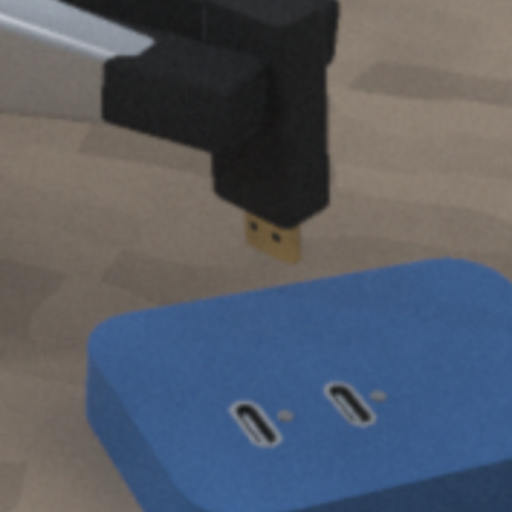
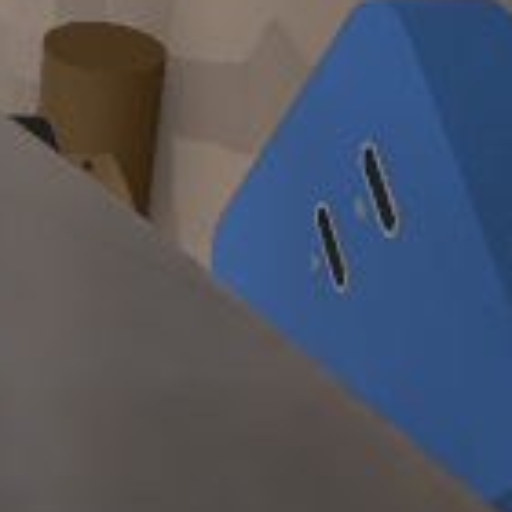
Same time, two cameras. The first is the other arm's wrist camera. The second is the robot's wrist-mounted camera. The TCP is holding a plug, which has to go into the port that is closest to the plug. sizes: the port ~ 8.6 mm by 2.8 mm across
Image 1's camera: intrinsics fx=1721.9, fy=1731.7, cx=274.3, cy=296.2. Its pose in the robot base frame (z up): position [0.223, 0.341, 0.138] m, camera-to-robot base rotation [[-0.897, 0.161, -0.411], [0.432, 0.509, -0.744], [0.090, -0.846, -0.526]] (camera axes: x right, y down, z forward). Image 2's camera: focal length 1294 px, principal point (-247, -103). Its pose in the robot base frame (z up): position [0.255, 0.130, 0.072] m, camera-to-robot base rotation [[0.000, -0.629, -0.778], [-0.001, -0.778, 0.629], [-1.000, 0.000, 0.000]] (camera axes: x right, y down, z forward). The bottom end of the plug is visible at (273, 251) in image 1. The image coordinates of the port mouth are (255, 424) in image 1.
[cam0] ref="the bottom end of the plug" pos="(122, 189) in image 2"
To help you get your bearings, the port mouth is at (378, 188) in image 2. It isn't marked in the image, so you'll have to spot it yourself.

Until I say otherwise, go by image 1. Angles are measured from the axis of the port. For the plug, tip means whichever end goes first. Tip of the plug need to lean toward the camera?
Yes
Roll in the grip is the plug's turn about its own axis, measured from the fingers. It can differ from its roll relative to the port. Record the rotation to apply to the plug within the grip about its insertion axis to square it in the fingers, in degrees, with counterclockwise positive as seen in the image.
+20°
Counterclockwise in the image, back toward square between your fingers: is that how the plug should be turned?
Yes
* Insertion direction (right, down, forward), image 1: [-0.09, 0.85, 0.53]
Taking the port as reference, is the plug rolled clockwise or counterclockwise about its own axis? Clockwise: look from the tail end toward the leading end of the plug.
Counterclockwise
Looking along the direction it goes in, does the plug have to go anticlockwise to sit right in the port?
No
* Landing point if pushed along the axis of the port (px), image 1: (255, 423)
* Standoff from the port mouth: 25.1 mm
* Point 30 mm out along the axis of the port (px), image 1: (277, 215)
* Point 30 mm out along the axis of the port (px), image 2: (72, 188)
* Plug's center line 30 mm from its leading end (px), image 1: (262, 18)
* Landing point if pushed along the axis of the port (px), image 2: (378, 189)
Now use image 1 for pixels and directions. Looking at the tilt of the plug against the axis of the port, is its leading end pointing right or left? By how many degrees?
Right, 7°
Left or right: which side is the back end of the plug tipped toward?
Left
